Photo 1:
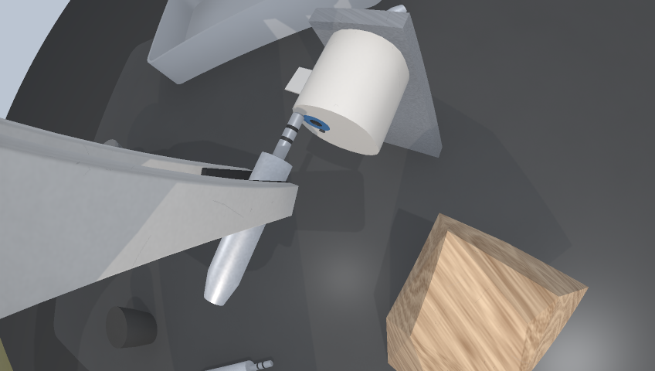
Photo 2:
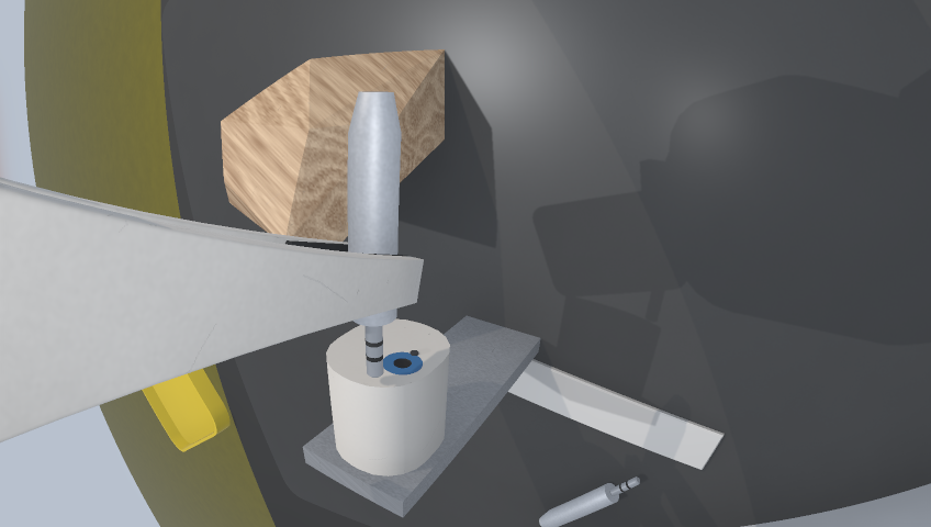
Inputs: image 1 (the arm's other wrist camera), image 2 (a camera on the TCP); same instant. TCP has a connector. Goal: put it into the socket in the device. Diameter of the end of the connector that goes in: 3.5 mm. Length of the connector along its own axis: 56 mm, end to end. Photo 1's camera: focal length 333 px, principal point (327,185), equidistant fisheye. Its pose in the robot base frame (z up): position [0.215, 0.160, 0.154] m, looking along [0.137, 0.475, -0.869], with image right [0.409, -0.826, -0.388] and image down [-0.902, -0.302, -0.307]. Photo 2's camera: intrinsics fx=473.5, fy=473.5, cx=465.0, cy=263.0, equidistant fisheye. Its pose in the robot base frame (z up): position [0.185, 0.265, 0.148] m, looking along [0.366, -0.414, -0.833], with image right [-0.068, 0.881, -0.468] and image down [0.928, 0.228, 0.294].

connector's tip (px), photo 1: (299,114)
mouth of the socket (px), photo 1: (315,123)
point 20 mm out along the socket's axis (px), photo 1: (287,183)
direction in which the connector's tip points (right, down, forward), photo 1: [0.41, -0.90, 0.14]
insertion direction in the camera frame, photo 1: [0.41, -0.90, 0.14]
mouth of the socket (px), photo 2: (402,363)
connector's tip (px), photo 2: (375,374)
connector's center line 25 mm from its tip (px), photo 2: (373,262)
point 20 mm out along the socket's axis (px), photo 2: (403,281)
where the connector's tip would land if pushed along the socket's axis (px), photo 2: (375,382)
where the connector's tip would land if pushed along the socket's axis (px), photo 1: (302,107)
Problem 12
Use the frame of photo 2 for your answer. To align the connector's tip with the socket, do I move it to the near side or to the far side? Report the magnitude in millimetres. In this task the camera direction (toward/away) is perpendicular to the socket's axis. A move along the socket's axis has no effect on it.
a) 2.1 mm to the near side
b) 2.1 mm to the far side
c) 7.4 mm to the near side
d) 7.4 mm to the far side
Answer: d
